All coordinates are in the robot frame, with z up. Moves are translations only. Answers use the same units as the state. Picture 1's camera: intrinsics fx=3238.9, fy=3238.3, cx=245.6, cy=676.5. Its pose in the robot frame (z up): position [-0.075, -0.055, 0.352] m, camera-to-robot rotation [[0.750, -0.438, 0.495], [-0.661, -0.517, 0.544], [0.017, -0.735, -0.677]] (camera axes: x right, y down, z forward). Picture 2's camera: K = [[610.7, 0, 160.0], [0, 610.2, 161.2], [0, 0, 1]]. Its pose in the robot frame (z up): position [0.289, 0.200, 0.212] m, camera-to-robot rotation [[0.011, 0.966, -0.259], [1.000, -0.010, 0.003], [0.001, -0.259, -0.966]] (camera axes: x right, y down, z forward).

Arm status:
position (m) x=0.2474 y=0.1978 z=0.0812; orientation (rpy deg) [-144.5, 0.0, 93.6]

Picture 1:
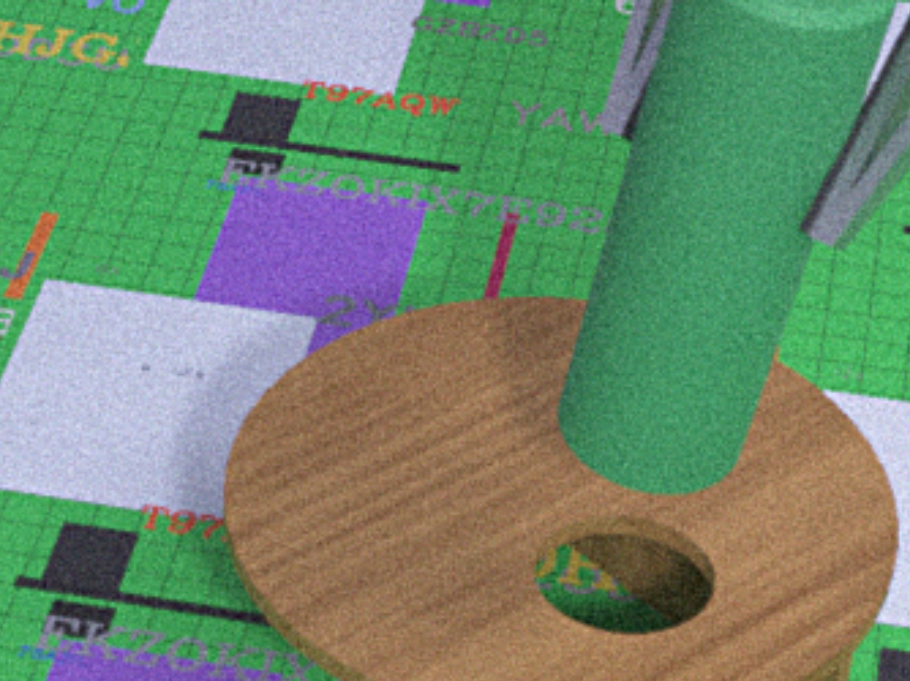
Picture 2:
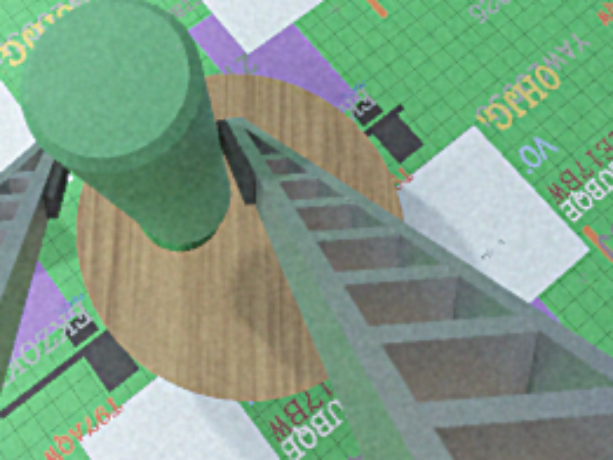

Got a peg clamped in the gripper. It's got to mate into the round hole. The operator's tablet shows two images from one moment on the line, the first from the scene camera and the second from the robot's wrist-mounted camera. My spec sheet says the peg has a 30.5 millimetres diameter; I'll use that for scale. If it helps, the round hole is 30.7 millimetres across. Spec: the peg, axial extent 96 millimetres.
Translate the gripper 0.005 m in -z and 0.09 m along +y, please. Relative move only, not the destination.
x=0.0000 y=0.0900 z=-0.0050
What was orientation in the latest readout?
[-144.5, 0.0, 93.6]
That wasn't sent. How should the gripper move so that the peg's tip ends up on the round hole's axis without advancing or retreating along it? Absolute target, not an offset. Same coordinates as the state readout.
x=0.2462 y=0.1980 z=0.0812
